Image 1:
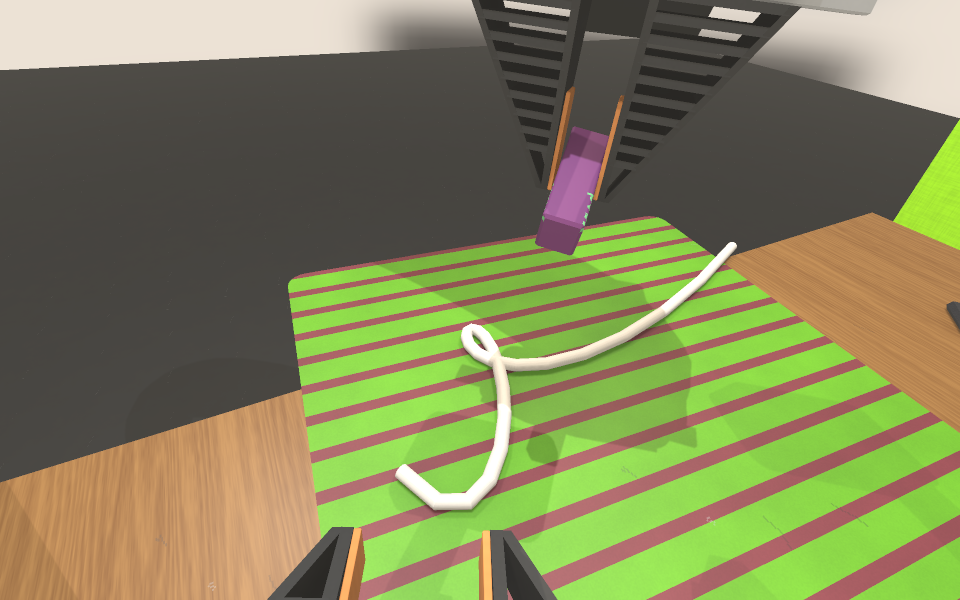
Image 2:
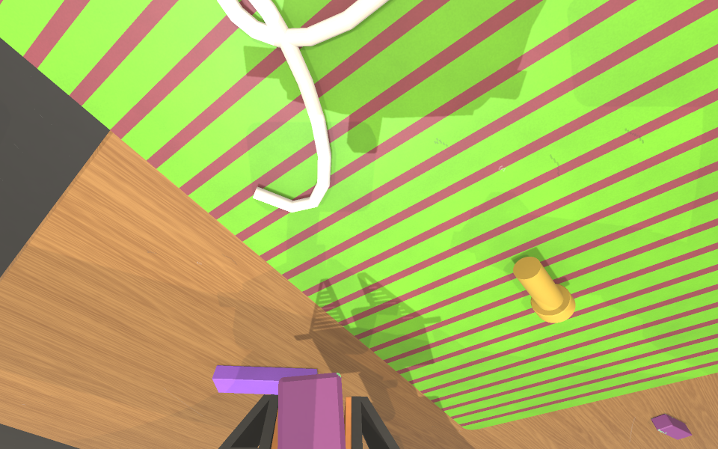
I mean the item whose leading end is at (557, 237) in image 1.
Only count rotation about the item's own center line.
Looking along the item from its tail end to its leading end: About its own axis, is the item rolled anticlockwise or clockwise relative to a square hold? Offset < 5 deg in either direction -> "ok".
Anticlockwise

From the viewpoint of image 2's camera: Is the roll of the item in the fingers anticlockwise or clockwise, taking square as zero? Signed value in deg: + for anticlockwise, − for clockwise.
6

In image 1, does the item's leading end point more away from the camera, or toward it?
Toward
